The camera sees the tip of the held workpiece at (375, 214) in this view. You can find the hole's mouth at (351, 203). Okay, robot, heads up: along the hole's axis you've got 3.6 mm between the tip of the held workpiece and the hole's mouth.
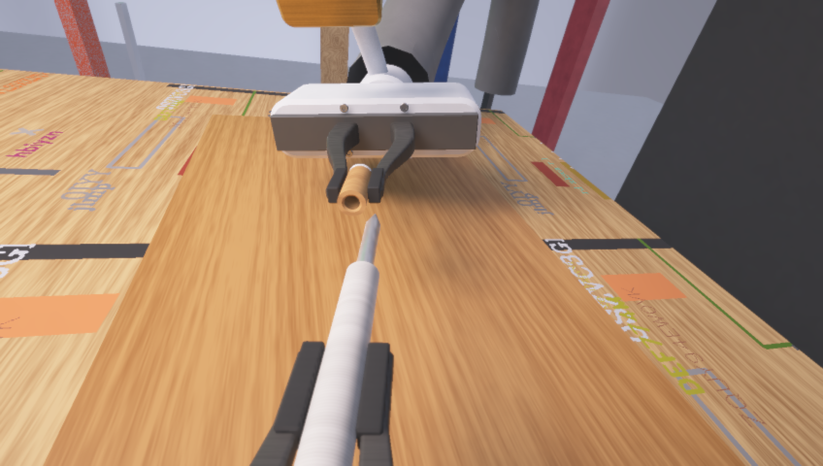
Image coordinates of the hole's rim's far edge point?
(350, 210)
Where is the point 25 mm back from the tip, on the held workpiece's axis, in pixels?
(367, 253)
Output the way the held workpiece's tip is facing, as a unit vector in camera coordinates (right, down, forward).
[0.02, -0.52, 0.85]
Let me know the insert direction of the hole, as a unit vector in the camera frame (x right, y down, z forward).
[0.02, -0.52, 0.85]
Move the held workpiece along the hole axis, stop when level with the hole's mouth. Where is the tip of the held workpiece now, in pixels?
(376, 209)
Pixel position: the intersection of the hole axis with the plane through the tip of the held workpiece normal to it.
(350, 208)
